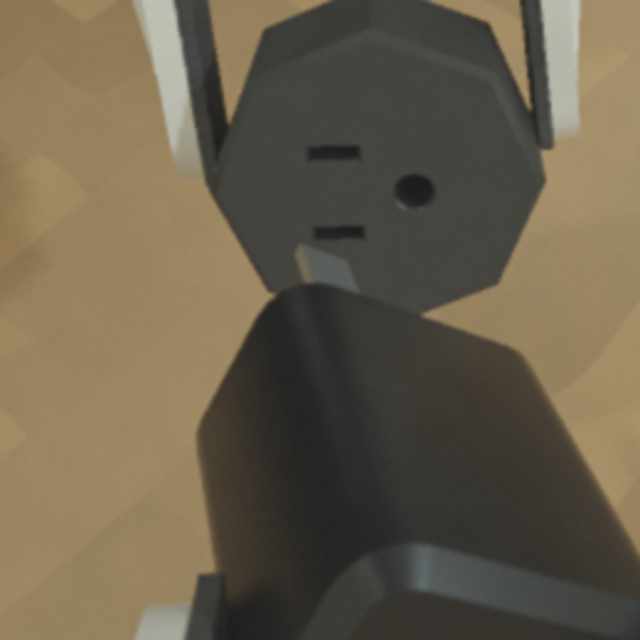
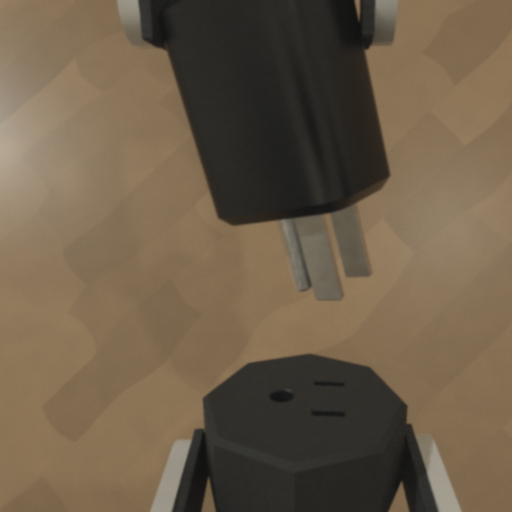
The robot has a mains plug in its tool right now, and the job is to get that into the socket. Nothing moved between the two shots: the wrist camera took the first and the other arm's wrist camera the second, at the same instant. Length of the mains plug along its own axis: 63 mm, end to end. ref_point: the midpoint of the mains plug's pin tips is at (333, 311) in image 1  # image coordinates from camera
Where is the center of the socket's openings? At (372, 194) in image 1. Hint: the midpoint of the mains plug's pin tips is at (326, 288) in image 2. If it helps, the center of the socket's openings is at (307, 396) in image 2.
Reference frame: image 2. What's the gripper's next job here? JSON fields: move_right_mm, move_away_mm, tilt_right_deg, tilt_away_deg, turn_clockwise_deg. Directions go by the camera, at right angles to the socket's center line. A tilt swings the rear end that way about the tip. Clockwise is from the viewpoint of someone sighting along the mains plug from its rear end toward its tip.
{"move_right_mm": -4.2, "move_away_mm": -2.3, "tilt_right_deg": 14, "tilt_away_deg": 0, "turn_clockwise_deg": -31}
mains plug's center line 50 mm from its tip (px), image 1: (438, 602)
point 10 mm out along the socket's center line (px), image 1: (370, 229)
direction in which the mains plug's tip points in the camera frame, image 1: [-0.26, -0.38, 0.89]
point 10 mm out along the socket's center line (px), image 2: (306, 356)
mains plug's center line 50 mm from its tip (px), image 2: (266, 53)
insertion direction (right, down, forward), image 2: [0.00, 0.96, 0.26]
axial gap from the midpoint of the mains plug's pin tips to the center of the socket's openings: 25.7 mm
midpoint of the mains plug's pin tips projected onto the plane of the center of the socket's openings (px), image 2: (325, 390)
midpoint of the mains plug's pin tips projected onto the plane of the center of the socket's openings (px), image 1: (344, 210)
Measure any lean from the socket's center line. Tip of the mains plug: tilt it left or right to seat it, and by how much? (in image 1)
Right by 14°
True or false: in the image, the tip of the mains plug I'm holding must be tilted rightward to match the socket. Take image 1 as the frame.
True
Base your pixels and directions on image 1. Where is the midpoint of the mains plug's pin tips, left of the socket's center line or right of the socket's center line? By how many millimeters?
left, 3.8 mm
